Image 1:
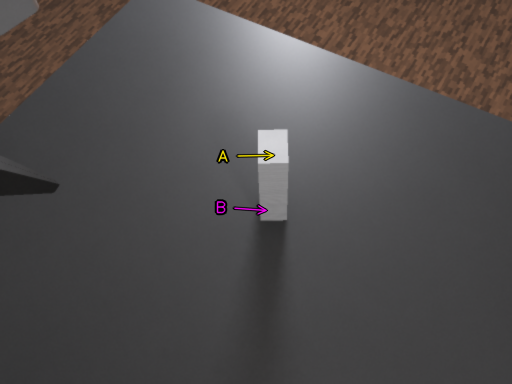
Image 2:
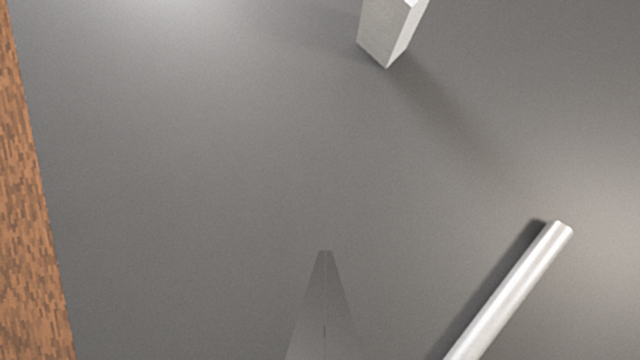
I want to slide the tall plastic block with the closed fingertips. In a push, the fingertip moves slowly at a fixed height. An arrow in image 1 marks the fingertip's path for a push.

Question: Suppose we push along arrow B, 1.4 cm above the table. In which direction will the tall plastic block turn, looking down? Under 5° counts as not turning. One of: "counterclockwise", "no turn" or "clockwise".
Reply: counterclockwise

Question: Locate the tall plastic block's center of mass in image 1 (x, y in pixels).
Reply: (273, 177)
